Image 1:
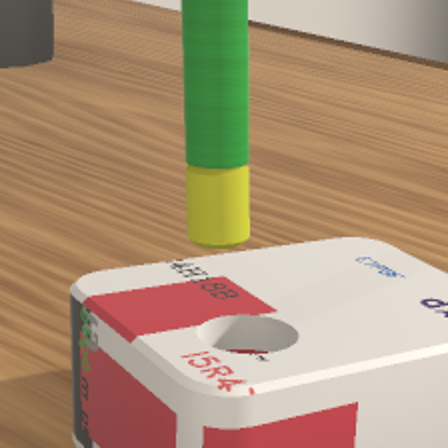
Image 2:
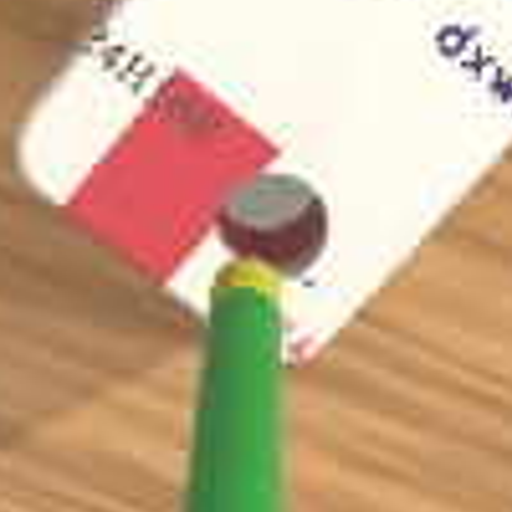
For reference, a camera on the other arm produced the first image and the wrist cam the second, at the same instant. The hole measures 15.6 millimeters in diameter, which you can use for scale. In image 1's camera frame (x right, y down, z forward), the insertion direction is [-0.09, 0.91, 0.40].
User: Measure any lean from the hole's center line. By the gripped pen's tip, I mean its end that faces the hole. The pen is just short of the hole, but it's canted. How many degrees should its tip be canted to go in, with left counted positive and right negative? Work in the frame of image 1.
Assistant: +2°
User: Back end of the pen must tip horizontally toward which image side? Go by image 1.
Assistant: Right
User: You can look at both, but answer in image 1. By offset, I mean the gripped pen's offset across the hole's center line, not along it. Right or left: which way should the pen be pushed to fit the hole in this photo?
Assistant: It should be pushed to the right.
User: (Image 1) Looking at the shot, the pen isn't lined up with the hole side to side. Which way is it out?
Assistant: Left
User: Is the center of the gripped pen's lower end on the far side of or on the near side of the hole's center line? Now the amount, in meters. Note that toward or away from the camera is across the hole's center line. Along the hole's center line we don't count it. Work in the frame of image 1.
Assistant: 0.0019 m to the near side
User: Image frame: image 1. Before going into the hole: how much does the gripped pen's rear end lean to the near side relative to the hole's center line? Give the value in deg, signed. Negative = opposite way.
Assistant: -1
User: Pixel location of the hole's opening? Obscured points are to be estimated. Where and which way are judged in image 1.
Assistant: [248, 333]
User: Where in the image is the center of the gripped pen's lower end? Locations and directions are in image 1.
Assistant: [218, 242]
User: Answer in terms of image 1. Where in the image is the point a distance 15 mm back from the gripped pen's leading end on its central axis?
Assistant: [217, 140]
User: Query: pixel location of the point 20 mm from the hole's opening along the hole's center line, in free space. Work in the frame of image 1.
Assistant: [253, 207]
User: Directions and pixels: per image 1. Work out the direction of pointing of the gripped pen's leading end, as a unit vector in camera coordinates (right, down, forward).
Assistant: [-0.04, 0.92, 0.39]
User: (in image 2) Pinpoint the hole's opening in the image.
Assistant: [272, 227]
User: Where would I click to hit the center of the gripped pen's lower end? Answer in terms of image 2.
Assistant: [246, 288]
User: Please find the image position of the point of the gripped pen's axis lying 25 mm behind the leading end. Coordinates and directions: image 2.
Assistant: [241, 363]
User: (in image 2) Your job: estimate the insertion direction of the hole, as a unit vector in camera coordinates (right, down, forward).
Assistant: [-0.03, -0.41, 0.91]
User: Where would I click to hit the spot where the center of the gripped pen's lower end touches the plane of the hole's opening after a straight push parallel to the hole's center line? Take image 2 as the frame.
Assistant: [243, 251]
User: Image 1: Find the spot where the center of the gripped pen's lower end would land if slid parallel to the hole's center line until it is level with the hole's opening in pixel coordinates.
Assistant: [216, 337]
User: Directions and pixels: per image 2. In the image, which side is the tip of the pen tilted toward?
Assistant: Right
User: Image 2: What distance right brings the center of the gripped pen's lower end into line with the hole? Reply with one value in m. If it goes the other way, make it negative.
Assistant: 0.0042
